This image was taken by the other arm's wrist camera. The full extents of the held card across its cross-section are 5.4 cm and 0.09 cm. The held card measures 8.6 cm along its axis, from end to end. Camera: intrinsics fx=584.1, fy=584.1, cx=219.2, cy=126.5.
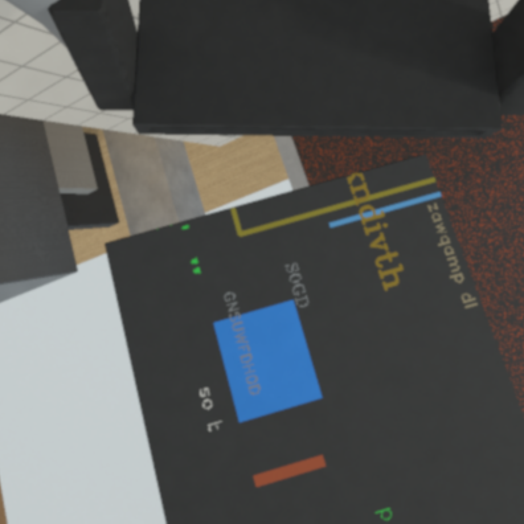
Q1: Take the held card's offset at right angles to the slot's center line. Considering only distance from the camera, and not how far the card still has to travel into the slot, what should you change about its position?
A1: Move it farther from the camera

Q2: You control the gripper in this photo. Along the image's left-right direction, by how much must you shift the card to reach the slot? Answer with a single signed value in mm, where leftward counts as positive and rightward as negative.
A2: -7.8 mm

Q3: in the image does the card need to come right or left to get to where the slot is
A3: right

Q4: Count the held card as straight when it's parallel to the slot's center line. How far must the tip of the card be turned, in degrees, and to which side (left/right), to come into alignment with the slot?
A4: 16 degrees, right

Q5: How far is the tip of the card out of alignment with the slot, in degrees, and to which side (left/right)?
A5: 16 degrees, left
